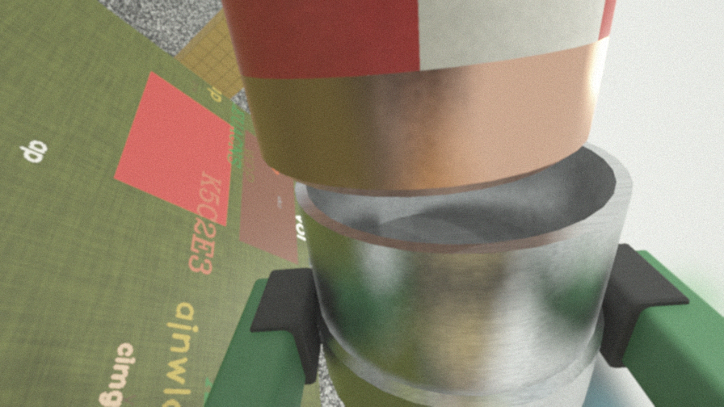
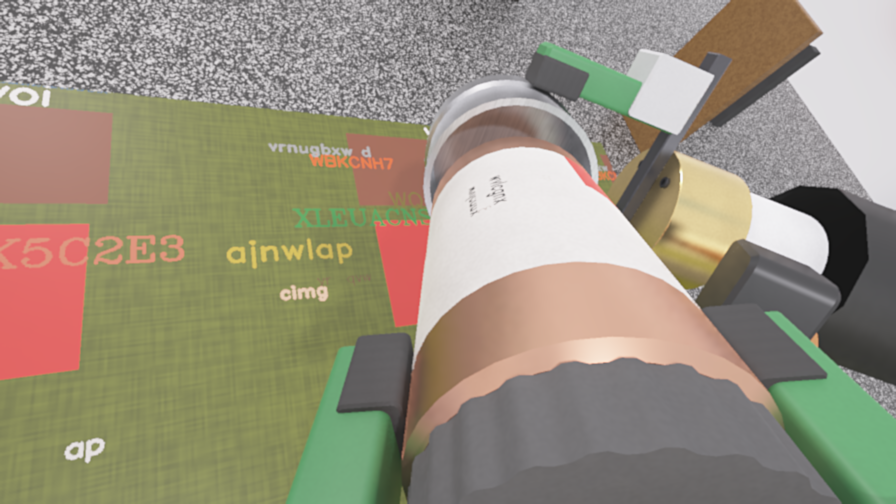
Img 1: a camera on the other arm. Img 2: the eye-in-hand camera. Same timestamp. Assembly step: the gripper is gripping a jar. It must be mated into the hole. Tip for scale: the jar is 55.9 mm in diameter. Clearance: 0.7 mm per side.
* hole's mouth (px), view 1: (445, 163)
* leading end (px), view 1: (413, 134)
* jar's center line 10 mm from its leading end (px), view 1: (411, 78)
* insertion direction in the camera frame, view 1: [0.11, 0.88, 0.46]
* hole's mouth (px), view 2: (510, 188)
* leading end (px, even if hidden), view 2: (511, 215)
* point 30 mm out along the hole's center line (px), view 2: (521, 224)
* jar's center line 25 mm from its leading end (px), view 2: (521, 250)
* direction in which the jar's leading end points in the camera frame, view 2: [0.01, -0.48, 0.87]
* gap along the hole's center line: 8 mm
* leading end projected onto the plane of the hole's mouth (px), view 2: (509, 206)
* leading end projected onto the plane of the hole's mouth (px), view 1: (414, 171)
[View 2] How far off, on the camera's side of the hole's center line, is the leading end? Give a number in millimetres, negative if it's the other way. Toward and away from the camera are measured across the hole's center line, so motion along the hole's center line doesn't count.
-7
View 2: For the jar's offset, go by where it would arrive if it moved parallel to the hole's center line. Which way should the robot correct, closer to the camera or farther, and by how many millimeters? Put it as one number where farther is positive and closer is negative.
-7 mm
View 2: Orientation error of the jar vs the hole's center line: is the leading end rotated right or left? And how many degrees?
0 deg
